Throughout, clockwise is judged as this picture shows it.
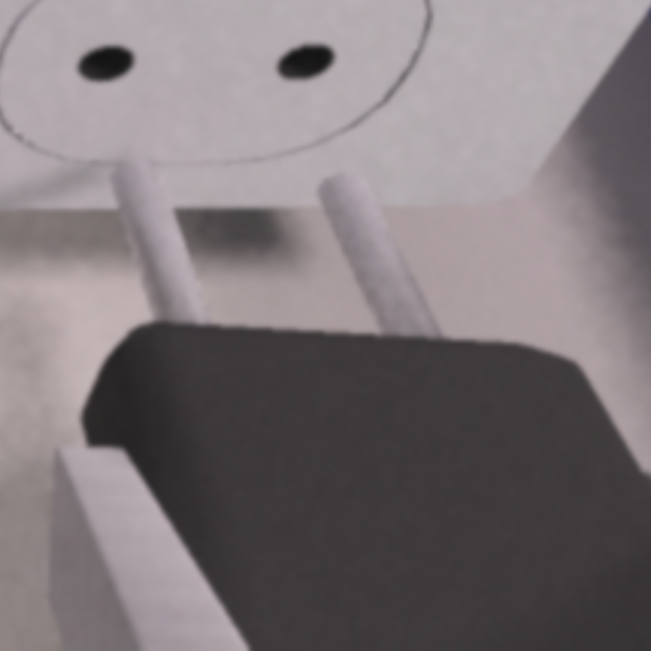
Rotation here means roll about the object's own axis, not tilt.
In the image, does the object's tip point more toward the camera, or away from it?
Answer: away
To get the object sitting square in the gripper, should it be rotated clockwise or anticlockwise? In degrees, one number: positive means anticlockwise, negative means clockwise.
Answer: 2
